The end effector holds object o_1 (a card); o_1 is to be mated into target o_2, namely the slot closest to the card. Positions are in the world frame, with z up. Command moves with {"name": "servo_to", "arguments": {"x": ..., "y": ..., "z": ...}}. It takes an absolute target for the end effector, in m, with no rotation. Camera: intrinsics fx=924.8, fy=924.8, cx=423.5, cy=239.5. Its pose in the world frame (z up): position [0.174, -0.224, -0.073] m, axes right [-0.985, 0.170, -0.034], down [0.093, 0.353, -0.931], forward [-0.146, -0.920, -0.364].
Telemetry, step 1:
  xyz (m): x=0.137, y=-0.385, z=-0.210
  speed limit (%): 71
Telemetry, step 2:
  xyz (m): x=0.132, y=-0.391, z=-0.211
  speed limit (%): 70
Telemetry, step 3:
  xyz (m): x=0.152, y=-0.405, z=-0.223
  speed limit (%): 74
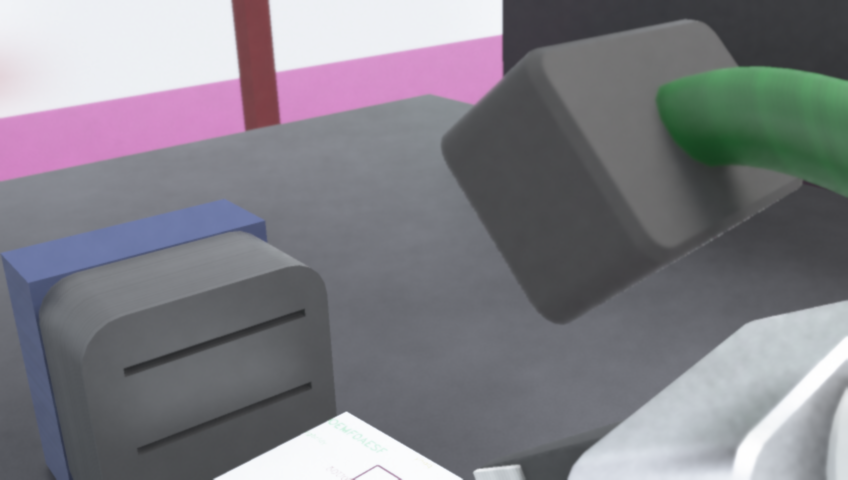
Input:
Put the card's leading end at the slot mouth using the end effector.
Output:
{"name": "servo_to", "arguments": {"x": 0.164, "y": -0.417, "z": -0.218}}
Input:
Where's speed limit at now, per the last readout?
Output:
74%
